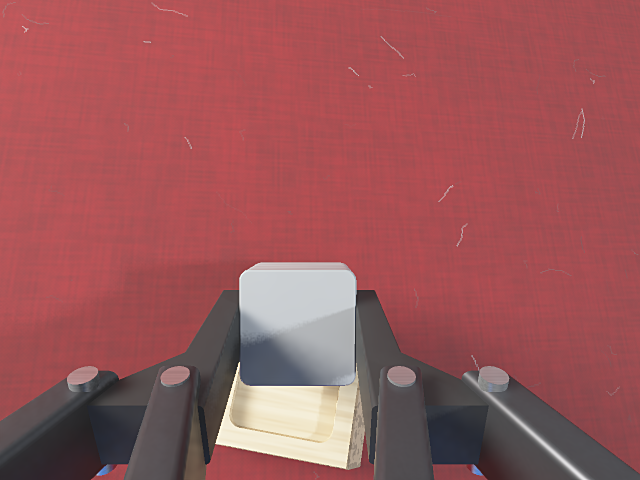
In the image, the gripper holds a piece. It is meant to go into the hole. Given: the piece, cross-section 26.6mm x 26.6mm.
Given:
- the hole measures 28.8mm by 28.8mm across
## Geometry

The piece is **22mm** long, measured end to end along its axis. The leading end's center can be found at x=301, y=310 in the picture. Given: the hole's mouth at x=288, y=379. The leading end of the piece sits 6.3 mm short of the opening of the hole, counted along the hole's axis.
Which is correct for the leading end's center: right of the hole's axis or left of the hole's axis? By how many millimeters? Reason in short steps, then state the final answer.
Leading end at x=301, y=310, hole at x=288, y=379
Gap along the axis ≈ 6.3 mm
Pushed straight in, it lands at x=301, y=312
Its miss has a component of 12.1 px right
Scale that way ≈ 3.49 px/mm
Offset = 12.1 / 3.49 = 3.5 mm
Final answer: right, 3.5 mm
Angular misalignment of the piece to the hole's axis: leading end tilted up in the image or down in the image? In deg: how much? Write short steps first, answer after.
Leading end at x=301, y=310
20 mm back along its center line: x=298, y=326
If it were straight, that would be at x=297, y=298
The difference has a component of 27.7 px down in the image
At about 4.32 px/mm, that's 27.7 / 4.32 = 6.4 mm
Its rear end leans asin(6.4 / 20) = 19° that way, so its leading end points up in the image
Final answer: up, 19 deg
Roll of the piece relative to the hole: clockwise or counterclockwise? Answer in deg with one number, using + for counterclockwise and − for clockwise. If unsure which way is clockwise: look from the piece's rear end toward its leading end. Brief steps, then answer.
Across its leading end, its midline runs from x=253, y=310 to x=348, y=310
Matched to the hole, that would run from x=254, y=301 to x=348, y=318
So it's rolled about 10° counterclockwise
Final answer: 10
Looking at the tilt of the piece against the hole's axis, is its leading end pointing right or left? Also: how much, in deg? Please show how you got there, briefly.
Leading end at x=301, y=310
20 mm back along its center line: x=298, y=326
If it were straight, that would be at x=297, y=298
The difference has a component of 0.7 px right
At about 4.3 px/mm, that's 0.7 / 4.3 = 0.2 mm
Its rear end leans asin(0.2 / 20) = 1° that way, so its leading end points left
Final answer: left, 1 deg
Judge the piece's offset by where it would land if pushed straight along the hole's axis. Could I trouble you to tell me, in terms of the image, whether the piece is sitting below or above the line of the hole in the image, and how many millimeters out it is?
Above, 18.6 mm
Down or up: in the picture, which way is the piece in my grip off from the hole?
up
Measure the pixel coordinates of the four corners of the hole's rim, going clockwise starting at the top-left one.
x=249, y=319, x=347, y=337, x=330, y=445, x=226, y=425
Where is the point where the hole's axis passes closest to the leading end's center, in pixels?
x=287, y=380
